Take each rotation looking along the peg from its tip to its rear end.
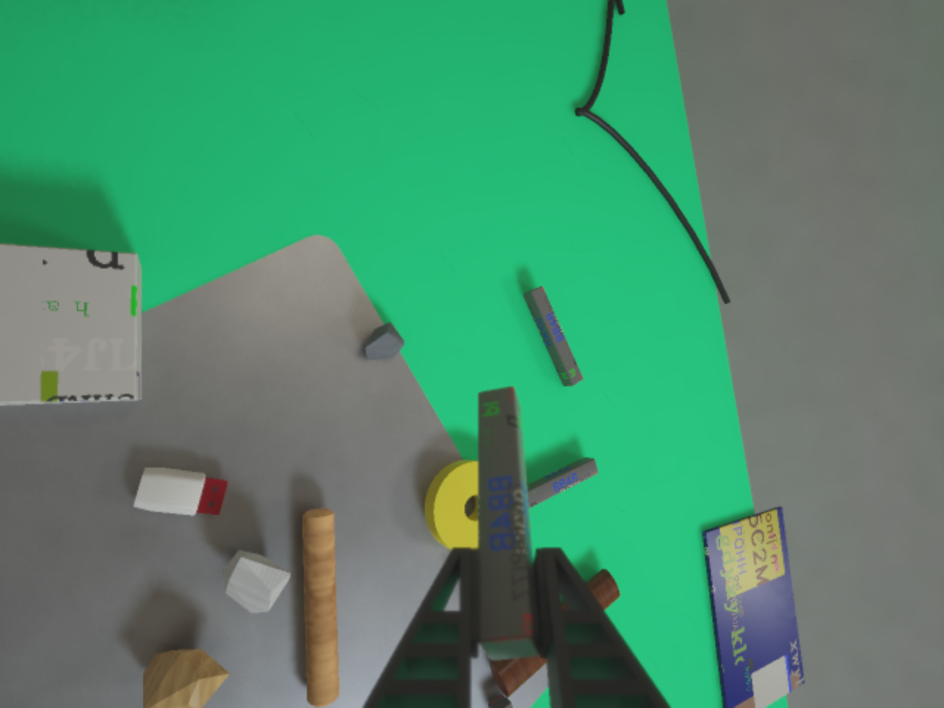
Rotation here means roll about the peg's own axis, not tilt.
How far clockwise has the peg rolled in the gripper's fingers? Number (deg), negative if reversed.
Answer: 15

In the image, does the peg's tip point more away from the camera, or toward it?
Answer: Away

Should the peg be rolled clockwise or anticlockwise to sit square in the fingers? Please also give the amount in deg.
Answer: Anticlockwise, 15 deg
